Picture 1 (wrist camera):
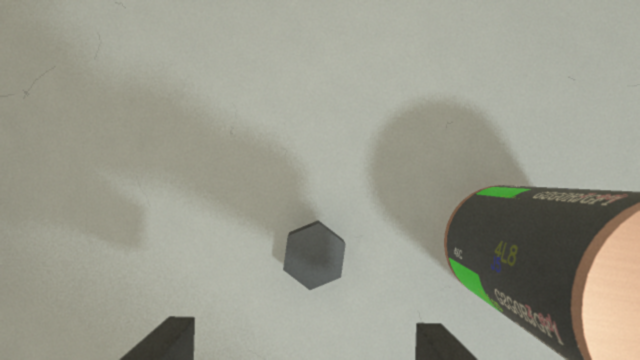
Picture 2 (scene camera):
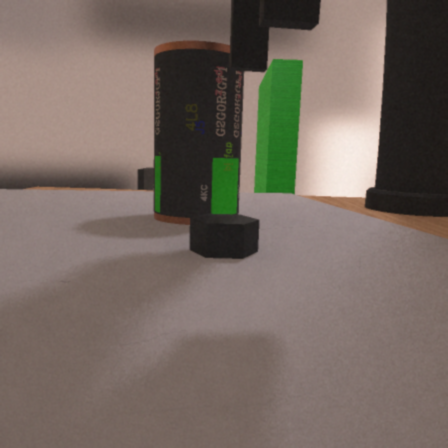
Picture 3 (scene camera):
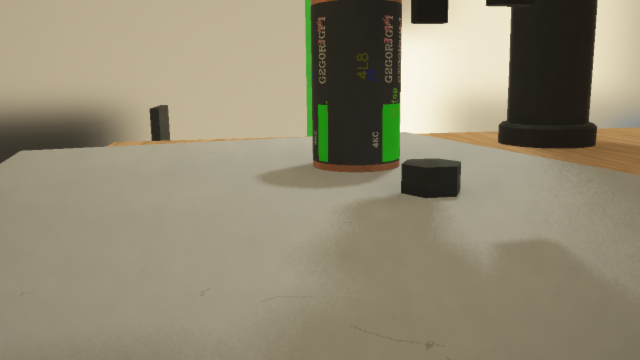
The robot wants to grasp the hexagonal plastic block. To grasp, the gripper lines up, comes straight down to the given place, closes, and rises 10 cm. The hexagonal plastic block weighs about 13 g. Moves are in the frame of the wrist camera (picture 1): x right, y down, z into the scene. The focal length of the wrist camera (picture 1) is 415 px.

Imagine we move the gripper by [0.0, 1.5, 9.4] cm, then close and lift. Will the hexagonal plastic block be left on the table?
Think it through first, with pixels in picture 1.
Open fingertips: [244, 307] and [376, 311]
Their height above the table: 0.5 cm
Way in: clear.
Between the pads: nothing. They close 0.3 cm to the side of it.
Answer: Yes.
